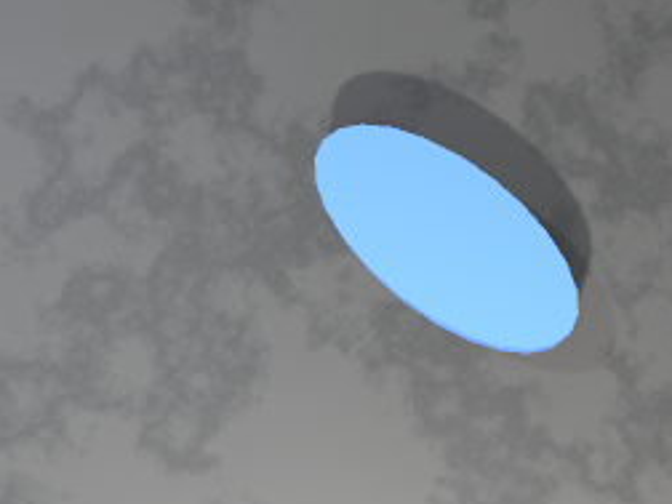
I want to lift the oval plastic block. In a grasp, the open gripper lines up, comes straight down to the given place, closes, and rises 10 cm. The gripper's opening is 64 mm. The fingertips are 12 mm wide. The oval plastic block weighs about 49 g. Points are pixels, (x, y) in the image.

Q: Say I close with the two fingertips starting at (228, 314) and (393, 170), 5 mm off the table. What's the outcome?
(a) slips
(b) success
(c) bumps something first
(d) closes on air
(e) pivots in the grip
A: c
